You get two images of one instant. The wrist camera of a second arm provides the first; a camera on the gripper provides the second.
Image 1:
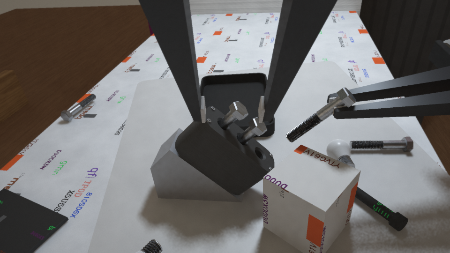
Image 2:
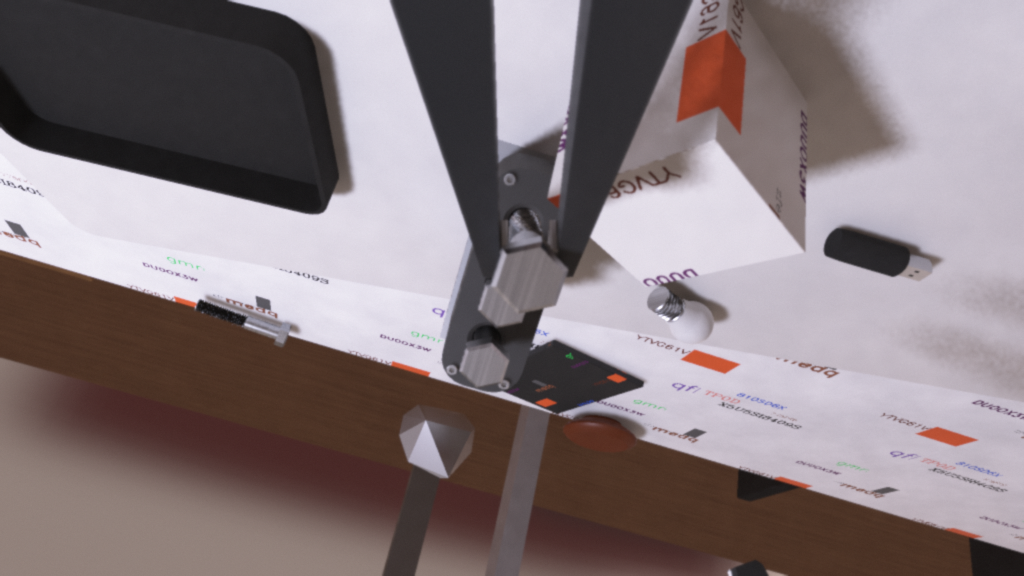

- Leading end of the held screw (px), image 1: [289, 138]
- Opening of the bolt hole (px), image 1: [260, 153]
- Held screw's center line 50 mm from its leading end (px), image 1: [334, 106]
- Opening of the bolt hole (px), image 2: [523, 223]
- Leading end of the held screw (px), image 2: [524, 223]
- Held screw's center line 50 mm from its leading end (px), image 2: [528, 261]
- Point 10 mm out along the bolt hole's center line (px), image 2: [523, 229]
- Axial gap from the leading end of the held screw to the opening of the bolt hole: 3.12 cm
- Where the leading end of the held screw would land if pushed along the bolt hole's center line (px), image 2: [523, 205]
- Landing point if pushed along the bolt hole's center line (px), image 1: [265, 156]

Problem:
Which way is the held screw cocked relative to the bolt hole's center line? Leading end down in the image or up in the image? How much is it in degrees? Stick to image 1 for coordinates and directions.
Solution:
Up, 1 degree

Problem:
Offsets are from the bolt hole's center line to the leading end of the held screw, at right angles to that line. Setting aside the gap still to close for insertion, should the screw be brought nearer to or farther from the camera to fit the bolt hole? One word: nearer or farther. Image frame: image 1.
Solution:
nearer

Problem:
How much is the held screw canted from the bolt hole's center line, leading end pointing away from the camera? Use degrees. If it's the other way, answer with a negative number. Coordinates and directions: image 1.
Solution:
-1

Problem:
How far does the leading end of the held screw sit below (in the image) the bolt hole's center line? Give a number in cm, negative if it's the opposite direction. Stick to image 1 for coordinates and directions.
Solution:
+0.47
